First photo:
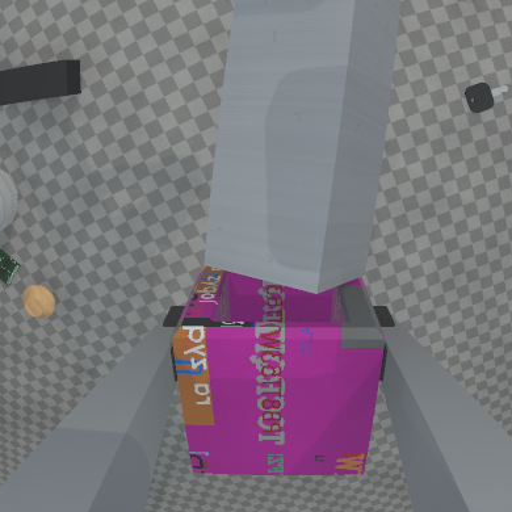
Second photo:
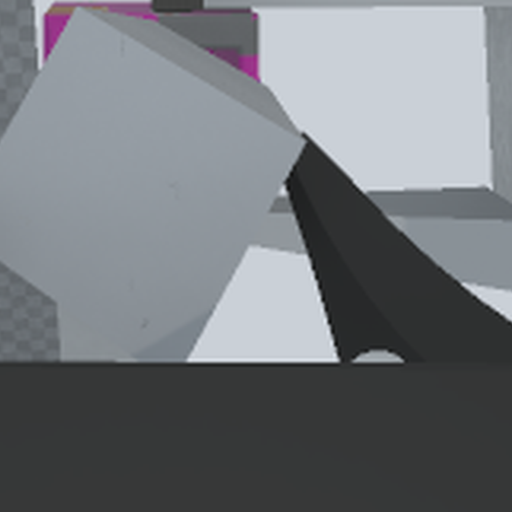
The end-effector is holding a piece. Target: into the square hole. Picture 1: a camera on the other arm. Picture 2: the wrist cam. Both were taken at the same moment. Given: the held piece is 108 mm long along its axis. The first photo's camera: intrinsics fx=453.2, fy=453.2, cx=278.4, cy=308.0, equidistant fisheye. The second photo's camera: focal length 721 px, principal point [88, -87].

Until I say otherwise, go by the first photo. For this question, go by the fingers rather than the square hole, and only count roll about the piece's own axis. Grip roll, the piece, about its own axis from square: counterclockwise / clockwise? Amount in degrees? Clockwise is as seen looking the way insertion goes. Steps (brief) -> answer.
Across its tip, its midline runs from [239, 258] to [343, 283]
Square in the fingers, that would run from [229, 263] to [347, 277]
So it's rolled about 31° clockwise
Answer: 31 degrees clockwise
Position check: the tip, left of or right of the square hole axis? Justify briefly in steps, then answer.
Tip at [288, 269], square hole at [280, 291]
Gap along the axis ≈ 7.4 mm
Pushed straight in, it lands at [288, 291]
Its miss has a component of 8.4 px right
Scale that way ≈ 3.15 px/mm
Offset = 8.4 / 3.15 = 2.7 mm
Answer: right
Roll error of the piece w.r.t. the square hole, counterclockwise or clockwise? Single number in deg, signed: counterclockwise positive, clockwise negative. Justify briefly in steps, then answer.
Across its tip, its midline runs from [239, 258] to [343, 283]
Matched to the square hole, that would run from [229, 263] to [347, 277]
So it's rolled about 30° clockwise
Answer: -30
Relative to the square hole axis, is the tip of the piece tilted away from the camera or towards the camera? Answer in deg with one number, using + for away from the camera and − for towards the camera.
-10
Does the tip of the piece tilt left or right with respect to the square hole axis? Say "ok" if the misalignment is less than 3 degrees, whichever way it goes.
left
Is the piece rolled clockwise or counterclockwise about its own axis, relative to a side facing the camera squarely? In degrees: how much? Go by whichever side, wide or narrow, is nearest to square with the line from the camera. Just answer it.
27 degrees clockwise
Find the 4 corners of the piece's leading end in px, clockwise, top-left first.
[203, 265], [268, 253], [364, 275], [316, 294]
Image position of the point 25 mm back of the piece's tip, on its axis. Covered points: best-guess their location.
[298, 189]
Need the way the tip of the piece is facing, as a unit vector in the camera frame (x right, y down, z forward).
[-0.12, 0.95, 0.29]
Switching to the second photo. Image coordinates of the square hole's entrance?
[176, 113]
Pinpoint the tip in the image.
[178, 110]
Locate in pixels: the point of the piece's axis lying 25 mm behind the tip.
[171, 120]
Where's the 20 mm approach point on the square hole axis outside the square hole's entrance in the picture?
[184, 130]
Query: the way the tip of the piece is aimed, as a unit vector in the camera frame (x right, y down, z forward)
[0.19, 0.16, 0.97]
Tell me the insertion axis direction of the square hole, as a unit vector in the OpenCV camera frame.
[0.02, 0.05, 1.00]
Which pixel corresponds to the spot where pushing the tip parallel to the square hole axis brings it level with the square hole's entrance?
[175, 104]
